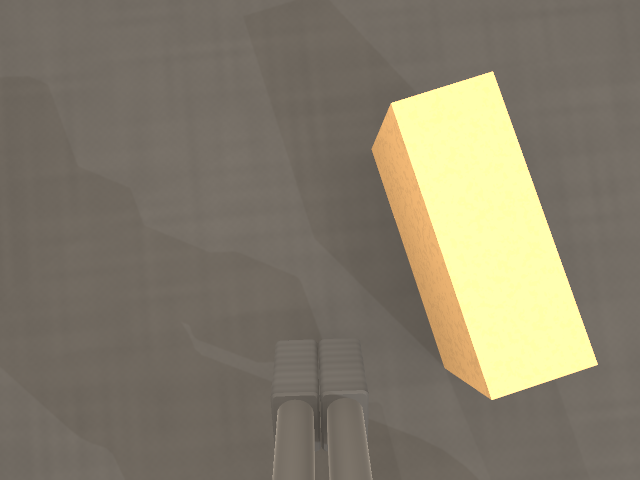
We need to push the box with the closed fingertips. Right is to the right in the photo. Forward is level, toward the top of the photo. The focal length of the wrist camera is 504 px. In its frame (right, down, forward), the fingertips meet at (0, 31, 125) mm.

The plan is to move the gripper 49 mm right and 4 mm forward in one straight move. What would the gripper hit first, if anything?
The box

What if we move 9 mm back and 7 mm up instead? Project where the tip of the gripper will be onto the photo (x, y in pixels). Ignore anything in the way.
(318, 411)
